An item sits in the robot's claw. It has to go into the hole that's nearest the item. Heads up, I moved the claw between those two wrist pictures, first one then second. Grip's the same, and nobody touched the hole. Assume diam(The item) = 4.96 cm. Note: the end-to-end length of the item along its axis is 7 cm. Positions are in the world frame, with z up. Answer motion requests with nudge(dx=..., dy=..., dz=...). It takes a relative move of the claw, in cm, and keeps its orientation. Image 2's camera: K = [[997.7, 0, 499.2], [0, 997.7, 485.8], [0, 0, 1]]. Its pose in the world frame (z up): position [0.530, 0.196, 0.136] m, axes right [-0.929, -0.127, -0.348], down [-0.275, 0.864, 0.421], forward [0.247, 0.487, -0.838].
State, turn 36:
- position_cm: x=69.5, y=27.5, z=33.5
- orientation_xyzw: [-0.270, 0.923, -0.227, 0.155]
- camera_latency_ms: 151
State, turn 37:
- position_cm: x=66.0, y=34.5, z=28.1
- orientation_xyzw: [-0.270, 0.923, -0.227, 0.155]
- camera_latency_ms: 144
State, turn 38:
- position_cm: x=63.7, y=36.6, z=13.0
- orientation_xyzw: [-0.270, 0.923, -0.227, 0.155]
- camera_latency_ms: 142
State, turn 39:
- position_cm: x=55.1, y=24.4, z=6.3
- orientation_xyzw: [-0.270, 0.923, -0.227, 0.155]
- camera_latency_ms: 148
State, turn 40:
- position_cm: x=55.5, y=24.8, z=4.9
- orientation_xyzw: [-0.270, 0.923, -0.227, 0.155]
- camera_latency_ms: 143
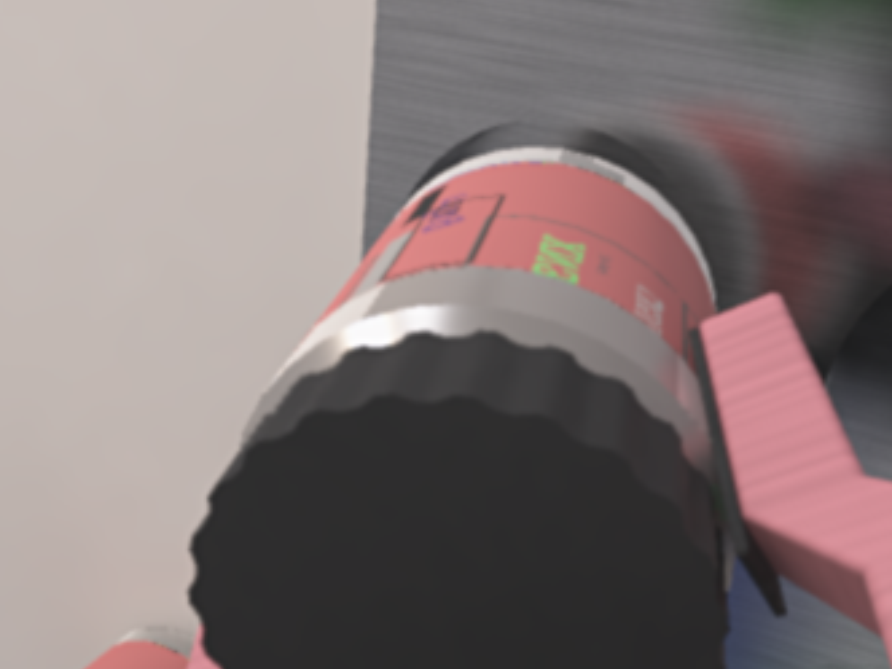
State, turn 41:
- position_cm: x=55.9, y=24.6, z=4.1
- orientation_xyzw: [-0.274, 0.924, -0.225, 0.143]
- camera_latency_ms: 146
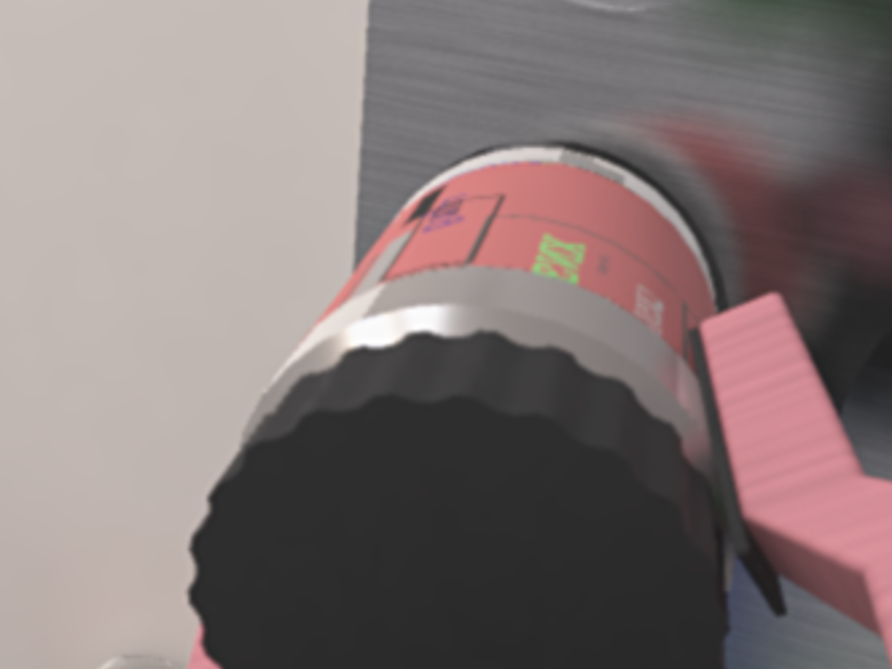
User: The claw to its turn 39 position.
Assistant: nudge(dx=-0.8, dy=-0.2, dz=2.2)
